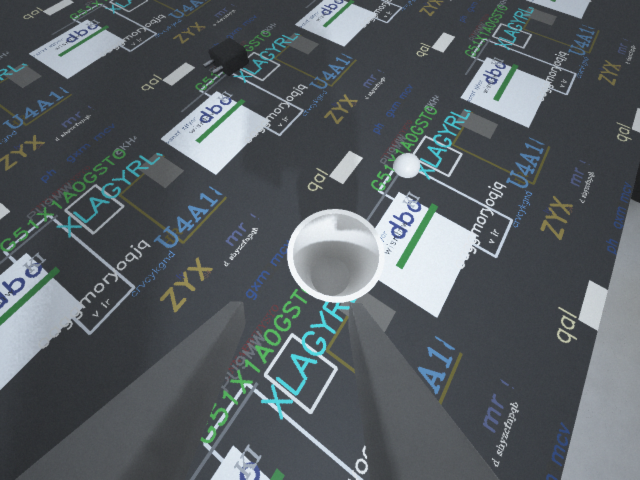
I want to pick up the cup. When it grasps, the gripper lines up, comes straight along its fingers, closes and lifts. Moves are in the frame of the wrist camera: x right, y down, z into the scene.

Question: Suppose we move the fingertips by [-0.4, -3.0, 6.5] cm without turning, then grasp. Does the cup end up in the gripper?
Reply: Yes.
